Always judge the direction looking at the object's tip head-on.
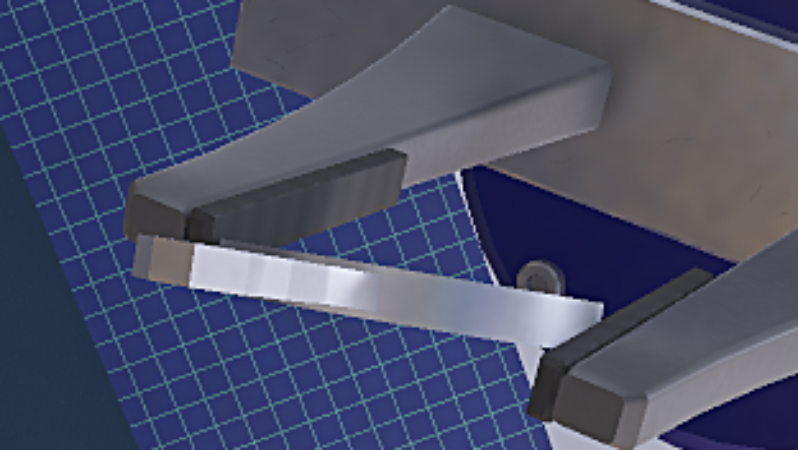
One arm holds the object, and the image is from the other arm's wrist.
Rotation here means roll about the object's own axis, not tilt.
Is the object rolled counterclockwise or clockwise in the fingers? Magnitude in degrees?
Counterclockwise, 12°
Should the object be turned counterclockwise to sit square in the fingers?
No
